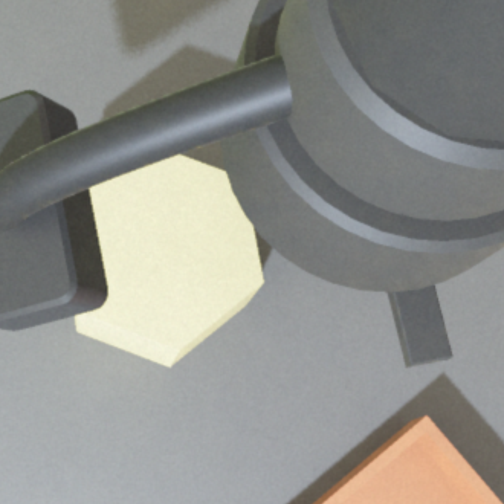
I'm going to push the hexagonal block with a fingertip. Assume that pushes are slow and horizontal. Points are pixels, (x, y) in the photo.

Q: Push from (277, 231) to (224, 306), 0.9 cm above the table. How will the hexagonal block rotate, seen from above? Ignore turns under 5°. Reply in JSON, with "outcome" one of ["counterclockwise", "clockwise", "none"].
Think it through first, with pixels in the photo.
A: In the photo, it goes mostly down.
The center of mass is at (157, 258). Projected to the push's height, it's at (154, 265).
The push's line passes right of the center of mass.
Pushing down, right of the center of mass, turns it clockwise.
Answer: {"outcome": "clockwise"}
